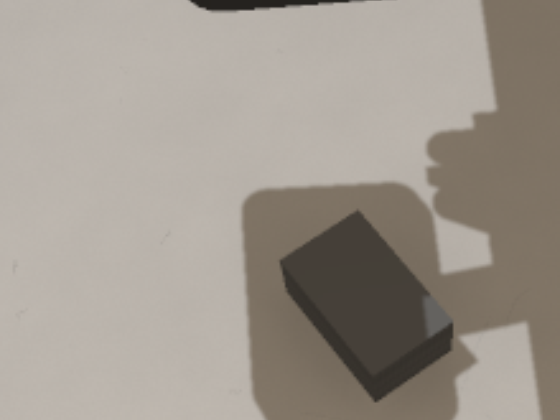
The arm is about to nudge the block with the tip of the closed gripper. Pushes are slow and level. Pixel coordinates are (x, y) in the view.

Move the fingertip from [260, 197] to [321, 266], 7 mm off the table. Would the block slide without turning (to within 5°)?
Yes.
